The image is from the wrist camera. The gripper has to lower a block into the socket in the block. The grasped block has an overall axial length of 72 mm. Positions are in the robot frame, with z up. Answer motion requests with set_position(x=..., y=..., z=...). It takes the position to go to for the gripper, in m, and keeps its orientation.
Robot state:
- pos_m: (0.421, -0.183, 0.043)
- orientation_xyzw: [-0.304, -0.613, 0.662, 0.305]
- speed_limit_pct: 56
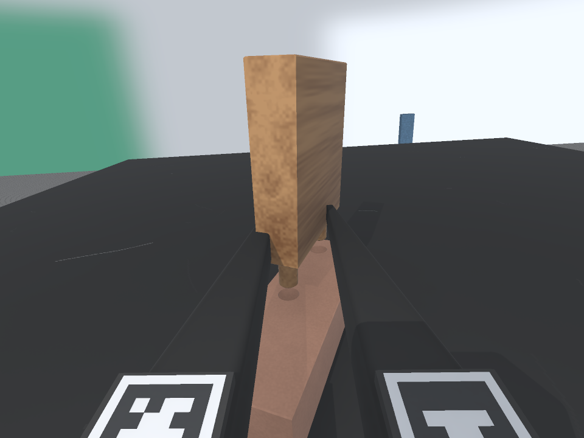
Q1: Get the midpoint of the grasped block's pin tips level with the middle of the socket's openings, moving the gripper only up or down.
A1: set_position(x=0.421, y=-0.183, z=0.038)
